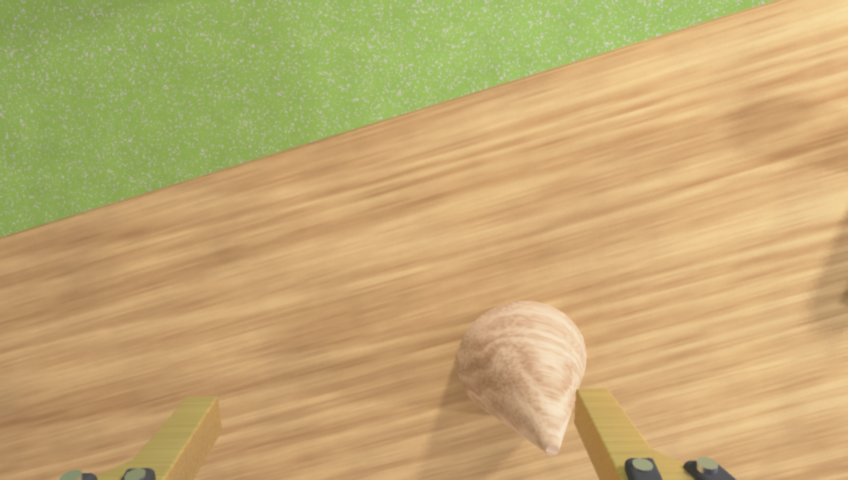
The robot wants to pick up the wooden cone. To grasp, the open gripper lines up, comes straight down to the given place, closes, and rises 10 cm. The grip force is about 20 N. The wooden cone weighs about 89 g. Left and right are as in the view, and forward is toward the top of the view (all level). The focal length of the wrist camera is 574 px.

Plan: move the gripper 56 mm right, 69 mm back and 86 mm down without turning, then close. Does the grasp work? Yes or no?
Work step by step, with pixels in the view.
Open fingertips: (410, 439) and (634, 435)
Their height above the table: 73 mm
Way in: clear.
The fingers overlap it by 13 mm from their tips.
Width at the pads: 16 mm
Once gripped, the pads press on it about 25° from head-on.
Weight: about 89 g
Center of mass: (528, 380), 2 mm horizontally from the middle of where it's gripped
The pads can hold that.
Answer: Yes

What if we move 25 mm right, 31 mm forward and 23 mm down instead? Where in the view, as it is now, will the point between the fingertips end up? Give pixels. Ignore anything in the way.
(476, 287)

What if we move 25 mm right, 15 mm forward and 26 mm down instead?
(474, 330)

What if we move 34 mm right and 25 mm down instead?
(498, 370)

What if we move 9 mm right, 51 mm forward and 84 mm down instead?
(424, 193)
